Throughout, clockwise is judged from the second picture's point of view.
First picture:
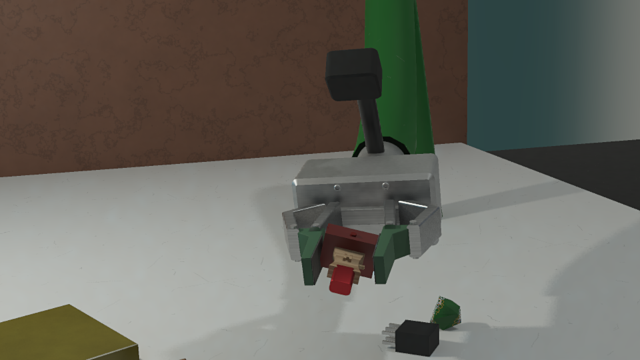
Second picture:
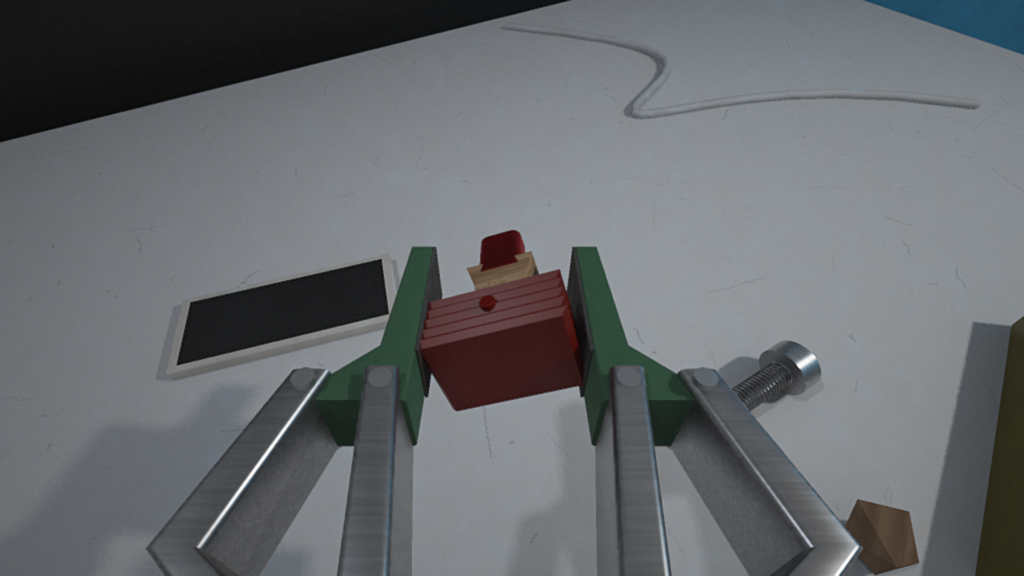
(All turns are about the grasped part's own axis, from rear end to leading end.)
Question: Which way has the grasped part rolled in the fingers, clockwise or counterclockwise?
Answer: counterclockwise
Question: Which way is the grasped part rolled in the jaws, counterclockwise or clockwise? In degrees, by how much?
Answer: counterclockwise, 17°
